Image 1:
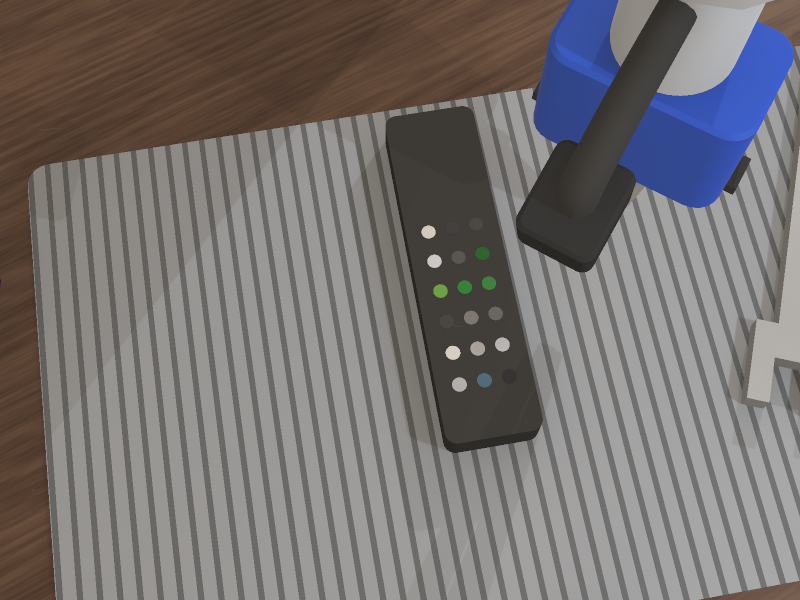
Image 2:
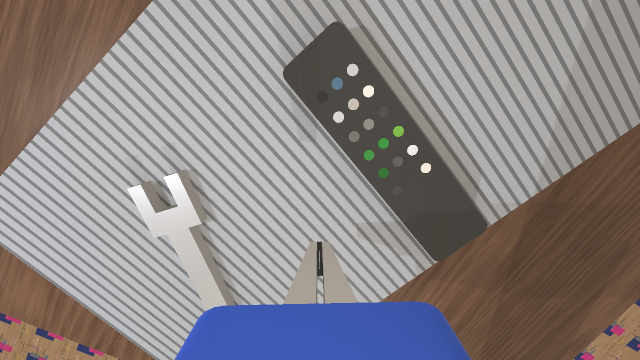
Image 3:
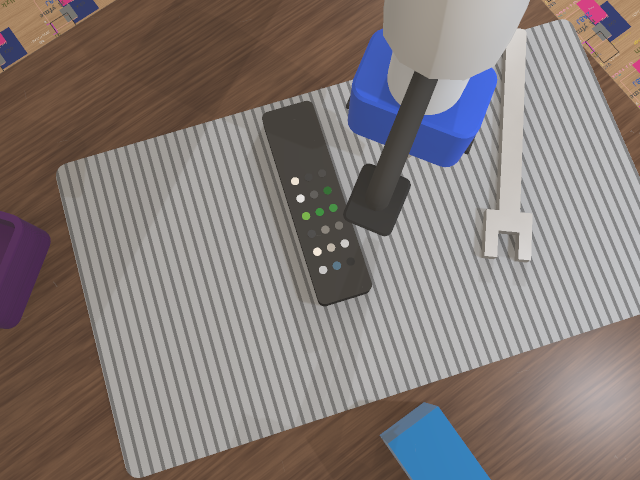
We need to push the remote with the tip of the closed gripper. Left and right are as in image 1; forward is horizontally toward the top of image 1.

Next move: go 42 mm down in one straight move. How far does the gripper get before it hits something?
About 37 mm
